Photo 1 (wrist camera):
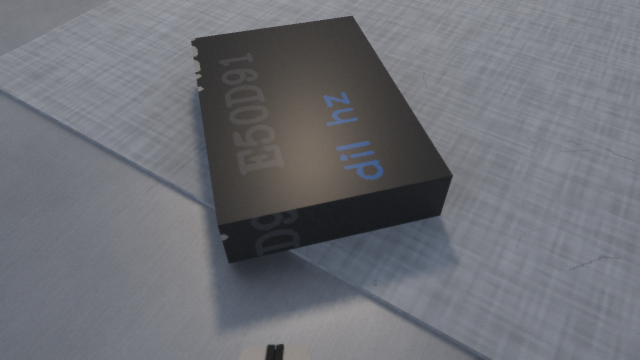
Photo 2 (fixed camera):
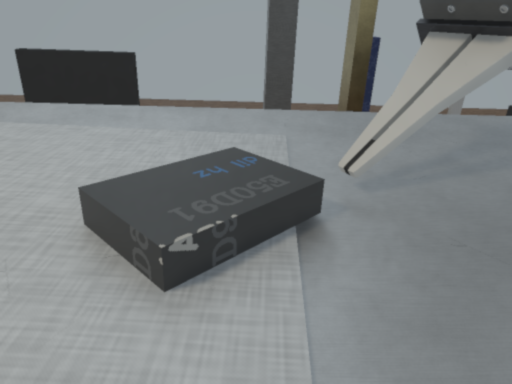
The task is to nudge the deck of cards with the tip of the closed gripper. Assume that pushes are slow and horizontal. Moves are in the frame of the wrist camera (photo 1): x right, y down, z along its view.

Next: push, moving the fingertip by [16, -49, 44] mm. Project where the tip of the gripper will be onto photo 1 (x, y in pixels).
[335, 155]

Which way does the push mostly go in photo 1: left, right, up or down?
up

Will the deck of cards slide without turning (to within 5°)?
No.

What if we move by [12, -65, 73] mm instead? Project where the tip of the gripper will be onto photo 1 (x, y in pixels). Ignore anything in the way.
[324, 120]

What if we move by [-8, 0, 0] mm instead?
[241, 355]
